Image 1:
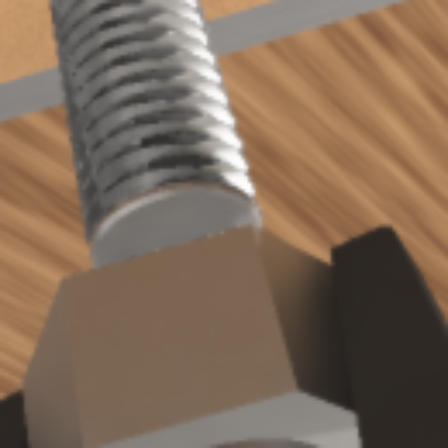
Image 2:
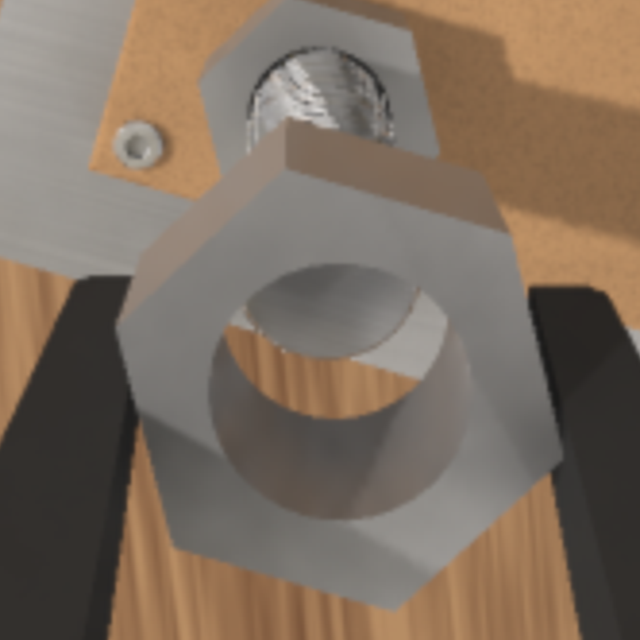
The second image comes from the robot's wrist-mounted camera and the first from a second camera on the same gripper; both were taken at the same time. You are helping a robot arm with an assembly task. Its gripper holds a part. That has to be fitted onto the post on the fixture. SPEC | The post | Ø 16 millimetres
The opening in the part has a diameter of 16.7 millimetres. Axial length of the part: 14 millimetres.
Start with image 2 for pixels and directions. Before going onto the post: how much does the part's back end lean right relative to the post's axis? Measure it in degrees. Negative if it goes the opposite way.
0
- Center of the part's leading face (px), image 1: (192, 330)
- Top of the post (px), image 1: (177, 245)
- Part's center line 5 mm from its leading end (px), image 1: (205, 386)
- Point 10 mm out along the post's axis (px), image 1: (200, 349)
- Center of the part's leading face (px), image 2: (334, 308)
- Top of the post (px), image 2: (327, 269)
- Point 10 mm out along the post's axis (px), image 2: (330, 319)
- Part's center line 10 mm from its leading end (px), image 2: (338, 367)
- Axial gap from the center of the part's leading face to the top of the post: 8.1 mm
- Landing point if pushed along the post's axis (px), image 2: (332, 268)
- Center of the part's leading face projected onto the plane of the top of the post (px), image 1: (174, 247)
